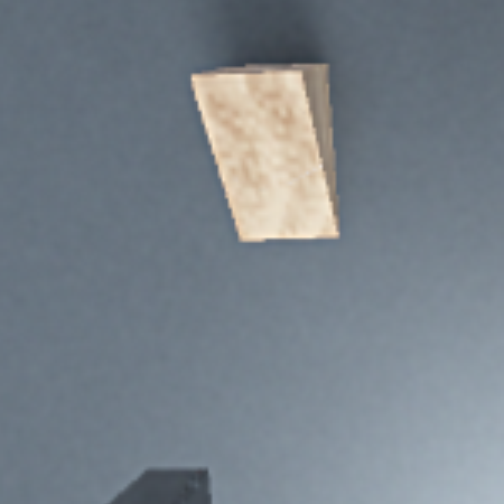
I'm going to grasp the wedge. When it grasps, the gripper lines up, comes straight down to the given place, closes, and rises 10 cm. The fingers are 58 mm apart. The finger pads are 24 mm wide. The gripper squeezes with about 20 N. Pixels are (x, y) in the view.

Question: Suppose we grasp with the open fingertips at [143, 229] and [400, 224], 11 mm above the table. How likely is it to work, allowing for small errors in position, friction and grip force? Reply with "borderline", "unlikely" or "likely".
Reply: borderline
